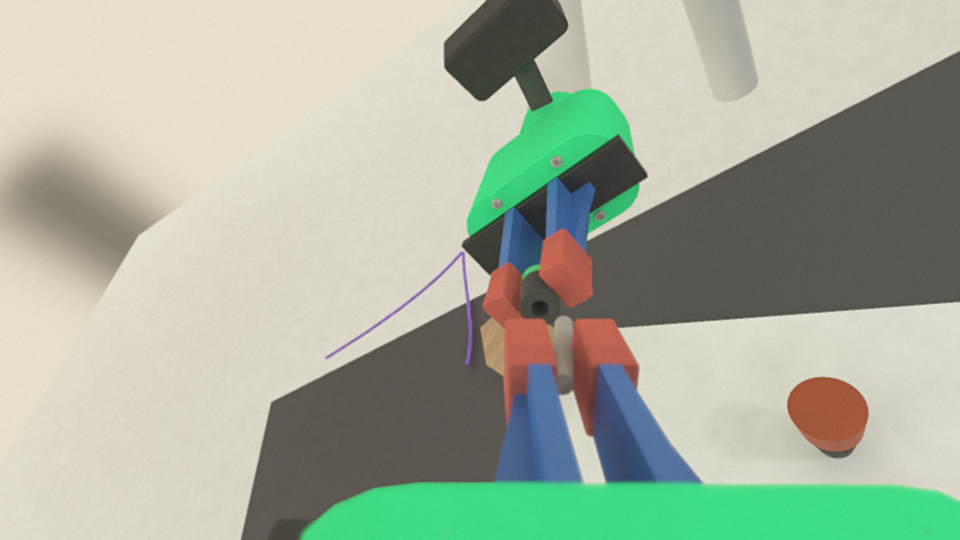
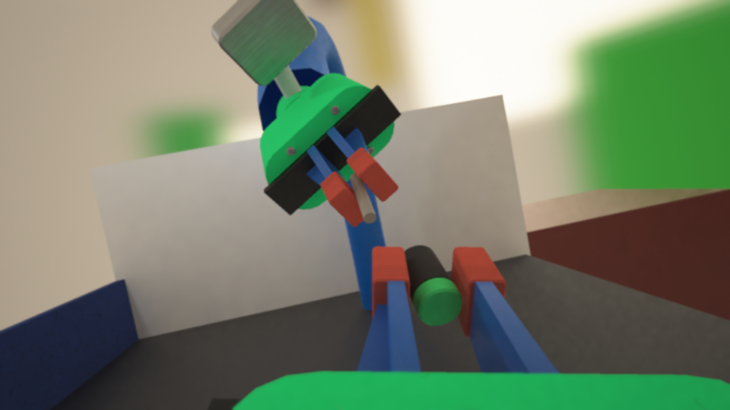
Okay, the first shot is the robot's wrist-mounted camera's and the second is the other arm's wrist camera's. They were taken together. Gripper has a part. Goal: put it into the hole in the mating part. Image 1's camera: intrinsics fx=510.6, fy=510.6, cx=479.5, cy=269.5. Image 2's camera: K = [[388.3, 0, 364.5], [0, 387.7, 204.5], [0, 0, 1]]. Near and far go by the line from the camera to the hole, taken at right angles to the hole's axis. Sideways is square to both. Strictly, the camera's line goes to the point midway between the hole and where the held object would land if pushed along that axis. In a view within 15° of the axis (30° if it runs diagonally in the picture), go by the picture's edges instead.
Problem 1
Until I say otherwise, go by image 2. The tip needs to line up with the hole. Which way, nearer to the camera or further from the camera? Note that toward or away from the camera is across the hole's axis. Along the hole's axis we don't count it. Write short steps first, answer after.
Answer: Image 2: tip at (370, 218), hole at (416, 261)
Image 1: tip at (563, 324), hole at (539, 308)
Let g be the gap along the axis, d the offset away from image 2's camera, and s the offset to the right in image 2
s ≈ -8.3 mm
In image 2 it looks 23.3 mm out along the axis: 0.63 g - 0.78 d - 0.04 s = 23.3
In image 1 it looks 4.5 mm out along the axis: 0.44 g + 0.88 d + 0.2 s = 4.5
Solving: g = 27.9 mm, d = -6.9 mm
Final answer: Further
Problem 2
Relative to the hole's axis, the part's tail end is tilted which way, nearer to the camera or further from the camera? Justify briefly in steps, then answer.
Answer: Tip at (370, 218)
30 mm back along its center line: (356, 181)
If it were straight, that would be at (357, 188)
The difference has a component of 6.2 px nearer to the camera
At about 1.97 px/mm, that's 6.2 / 1.97 = 3.1 mm
Its tail end leans asin(3.1 / 30) = 6° that way, so its tip points further from the camera
Final answer: Nearer
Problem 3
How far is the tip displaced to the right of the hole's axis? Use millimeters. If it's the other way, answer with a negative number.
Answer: -8.3
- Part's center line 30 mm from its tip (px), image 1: (562, 376)
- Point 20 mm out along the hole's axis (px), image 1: (540, 338)
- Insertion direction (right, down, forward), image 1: [0.10, -0.37, 0.92]
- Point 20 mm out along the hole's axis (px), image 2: (400, 232)
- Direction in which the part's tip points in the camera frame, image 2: [0.19, 0.53, -0.83]
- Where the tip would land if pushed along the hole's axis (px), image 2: (386, 257)
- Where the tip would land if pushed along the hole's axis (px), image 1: (559, 284)
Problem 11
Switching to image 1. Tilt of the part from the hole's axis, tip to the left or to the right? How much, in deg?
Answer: Right, 3°
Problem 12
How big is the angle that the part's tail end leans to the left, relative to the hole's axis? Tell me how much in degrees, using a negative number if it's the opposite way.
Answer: 3
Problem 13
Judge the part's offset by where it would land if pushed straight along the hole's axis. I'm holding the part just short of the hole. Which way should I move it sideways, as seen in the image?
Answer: Left.
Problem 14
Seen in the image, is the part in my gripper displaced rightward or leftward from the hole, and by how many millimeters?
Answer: Rightward, 7.0 mm
